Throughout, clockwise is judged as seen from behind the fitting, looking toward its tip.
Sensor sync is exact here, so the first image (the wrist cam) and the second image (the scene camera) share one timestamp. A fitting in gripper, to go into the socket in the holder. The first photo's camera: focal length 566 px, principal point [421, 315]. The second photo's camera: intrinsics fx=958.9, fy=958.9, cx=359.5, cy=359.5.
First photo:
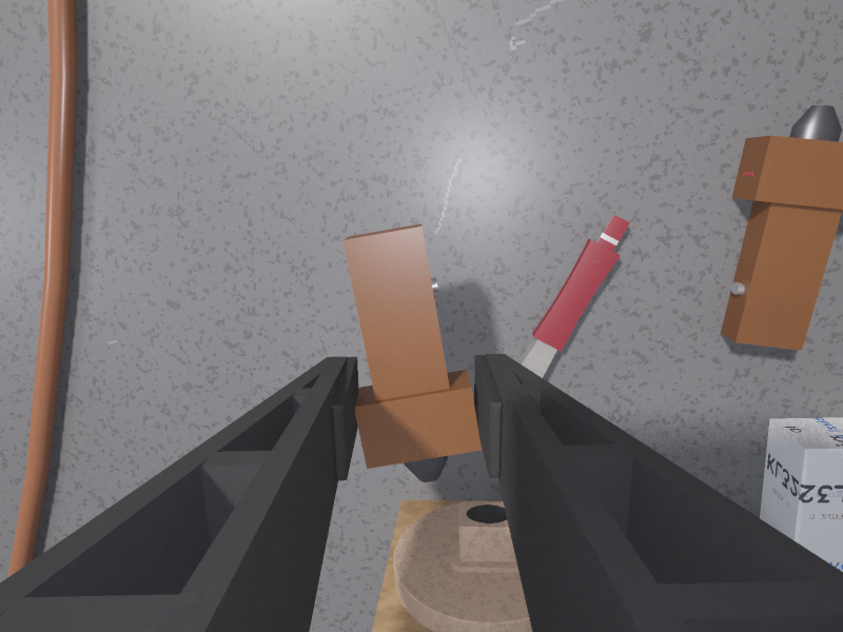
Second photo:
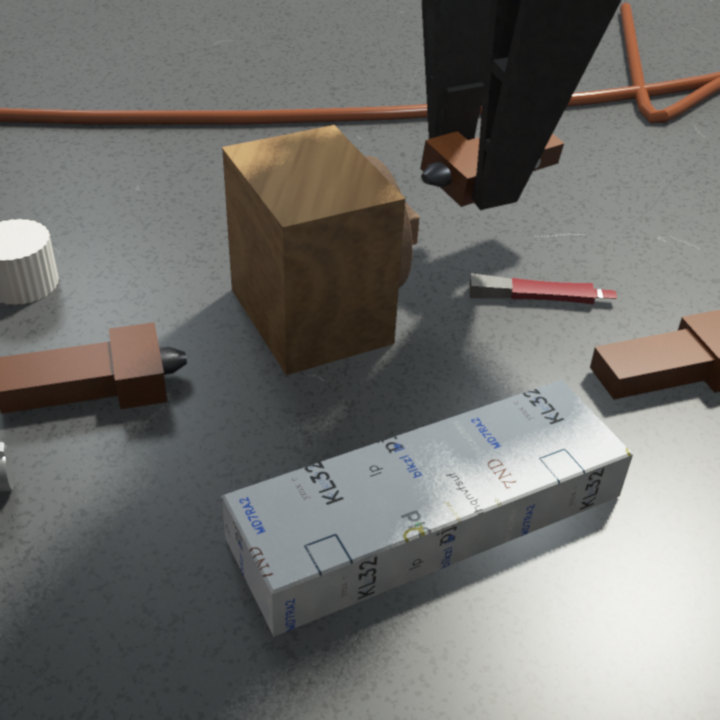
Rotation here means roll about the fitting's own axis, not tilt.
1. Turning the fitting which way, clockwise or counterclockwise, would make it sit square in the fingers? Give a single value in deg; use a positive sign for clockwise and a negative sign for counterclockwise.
0
